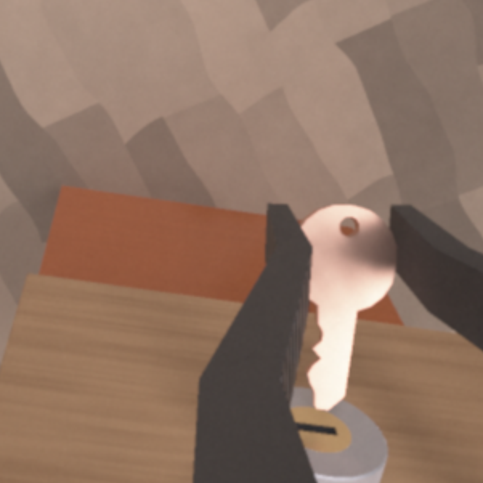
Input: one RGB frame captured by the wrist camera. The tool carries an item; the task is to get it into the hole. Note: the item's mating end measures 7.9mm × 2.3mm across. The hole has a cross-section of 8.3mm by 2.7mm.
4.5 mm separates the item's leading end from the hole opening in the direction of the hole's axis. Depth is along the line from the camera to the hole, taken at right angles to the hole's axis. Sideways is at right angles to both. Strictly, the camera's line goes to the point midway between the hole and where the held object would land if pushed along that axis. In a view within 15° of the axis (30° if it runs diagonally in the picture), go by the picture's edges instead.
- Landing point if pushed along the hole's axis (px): [315, 426]
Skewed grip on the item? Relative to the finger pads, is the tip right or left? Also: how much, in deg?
Left, 8°
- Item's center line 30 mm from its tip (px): [343, 253]
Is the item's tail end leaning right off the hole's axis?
No
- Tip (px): [320, 407]
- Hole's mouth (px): [315, 428]
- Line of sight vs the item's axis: 78°
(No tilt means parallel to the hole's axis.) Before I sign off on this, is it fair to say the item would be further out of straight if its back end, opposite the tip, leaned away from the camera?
Yes
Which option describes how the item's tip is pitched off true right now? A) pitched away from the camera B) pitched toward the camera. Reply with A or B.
B
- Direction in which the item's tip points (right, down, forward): [-0.15, 0.99, -0.02]
